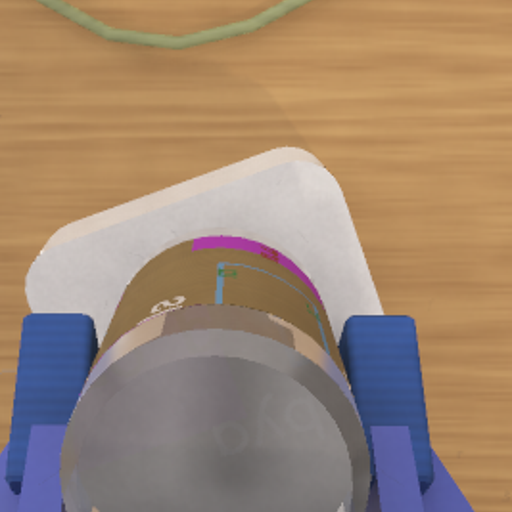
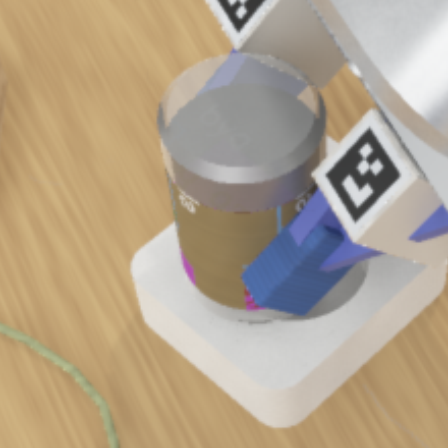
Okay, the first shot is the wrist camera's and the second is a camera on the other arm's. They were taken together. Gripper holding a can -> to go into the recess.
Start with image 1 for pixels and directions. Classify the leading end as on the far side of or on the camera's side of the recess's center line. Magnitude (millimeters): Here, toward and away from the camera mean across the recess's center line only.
9.3 mm to the camera's side
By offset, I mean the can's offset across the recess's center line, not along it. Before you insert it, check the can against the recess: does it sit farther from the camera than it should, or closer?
Closer
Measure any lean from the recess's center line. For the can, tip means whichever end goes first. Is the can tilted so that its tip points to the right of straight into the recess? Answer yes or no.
yes
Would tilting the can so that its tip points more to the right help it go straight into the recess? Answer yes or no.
no
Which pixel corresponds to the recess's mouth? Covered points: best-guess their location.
[222, 379]
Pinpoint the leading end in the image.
[221, 325]
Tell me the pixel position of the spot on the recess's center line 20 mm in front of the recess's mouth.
[226, 433]
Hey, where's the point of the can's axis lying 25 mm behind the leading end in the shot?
[218, 386]
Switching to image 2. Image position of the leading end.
[255, 268]
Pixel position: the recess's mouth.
[294, 257]
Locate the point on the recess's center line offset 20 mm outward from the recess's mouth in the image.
[290, 200]
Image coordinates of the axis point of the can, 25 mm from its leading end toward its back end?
[249, 198]
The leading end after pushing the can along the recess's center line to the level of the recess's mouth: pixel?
[256, 273]
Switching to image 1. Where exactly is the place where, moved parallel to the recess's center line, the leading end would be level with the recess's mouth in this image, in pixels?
[221, 321]
